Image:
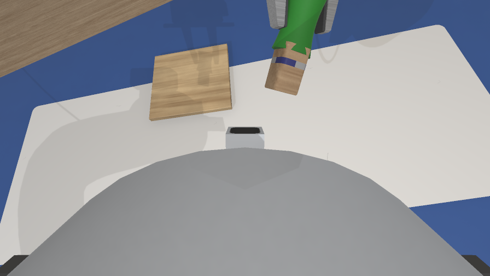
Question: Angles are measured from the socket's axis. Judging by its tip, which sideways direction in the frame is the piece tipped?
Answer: Left

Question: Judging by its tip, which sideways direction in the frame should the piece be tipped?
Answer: Right

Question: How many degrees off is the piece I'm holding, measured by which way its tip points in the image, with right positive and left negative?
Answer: -14°

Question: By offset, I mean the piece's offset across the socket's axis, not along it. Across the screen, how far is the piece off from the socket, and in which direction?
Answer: 17.4 mm to the right
